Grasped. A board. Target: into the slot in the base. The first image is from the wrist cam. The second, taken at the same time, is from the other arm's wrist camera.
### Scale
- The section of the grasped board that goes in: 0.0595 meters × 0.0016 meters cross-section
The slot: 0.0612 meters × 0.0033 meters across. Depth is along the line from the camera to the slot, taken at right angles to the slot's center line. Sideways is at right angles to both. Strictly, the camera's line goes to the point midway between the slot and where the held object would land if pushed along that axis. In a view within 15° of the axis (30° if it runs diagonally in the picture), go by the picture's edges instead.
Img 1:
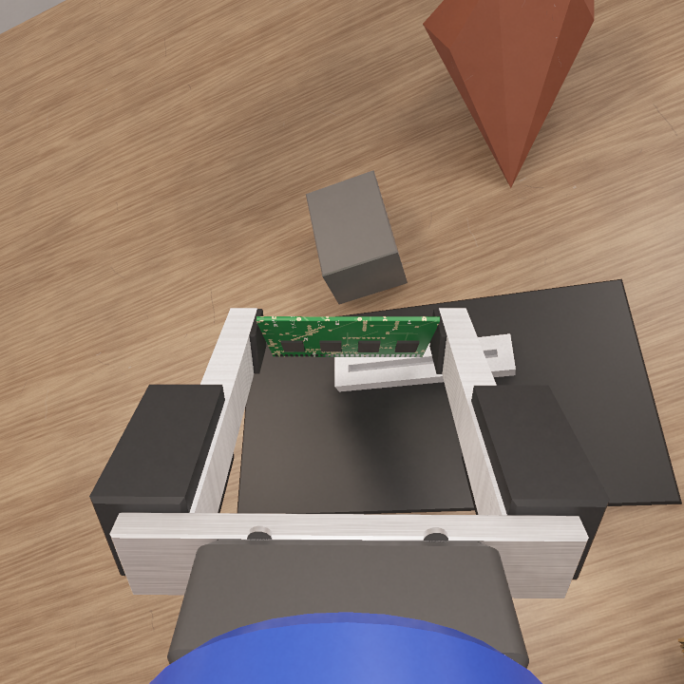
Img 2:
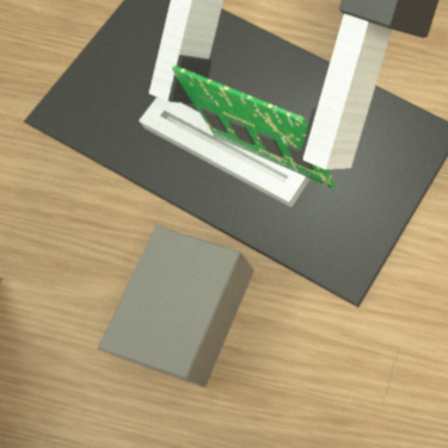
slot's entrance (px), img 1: (420, 360)
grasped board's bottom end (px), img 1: (347, 355)
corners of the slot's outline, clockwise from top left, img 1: (348, 364), (496, 349), (497, 356), (348, 372)
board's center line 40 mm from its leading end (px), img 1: (347, 319)
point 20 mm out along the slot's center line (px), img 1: (412, 341)
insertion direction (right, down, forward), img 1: [0.27, 0.40, 0.87]
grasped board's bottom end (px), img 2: (273, 160)
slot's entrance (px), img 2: (223, 145)
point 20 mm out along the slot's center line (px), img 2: (211, 124)
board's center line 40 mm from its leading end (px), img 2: (235, 93)
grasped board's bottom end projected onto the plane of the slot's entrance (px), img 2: (279, 174)
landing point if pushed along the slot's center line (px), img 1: (356, 368)
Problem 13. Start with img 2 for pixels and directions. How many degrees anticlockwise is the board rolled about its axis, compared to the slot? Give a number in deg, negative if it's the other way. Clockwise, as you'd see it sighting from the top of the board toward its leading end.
-1
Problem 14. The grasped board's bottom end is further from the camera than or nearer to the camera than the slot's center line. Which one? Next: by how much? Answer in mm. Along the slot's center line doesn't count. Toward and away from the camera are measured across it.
nearer, 22.5 mm
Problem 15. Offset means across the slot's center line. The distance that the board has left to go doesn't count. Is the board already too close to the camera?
Yes
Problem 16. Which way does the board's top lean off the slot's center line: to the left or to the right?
left
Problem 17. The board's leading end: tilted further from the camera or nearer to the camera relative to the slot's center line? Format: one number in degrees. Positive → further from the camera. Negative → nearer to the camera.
-16
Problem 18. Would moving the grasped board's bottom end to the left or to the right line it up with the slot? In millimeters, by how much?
left, 14.7 mm
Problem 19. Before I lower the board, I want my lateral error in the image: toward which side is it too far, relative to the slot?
The right.
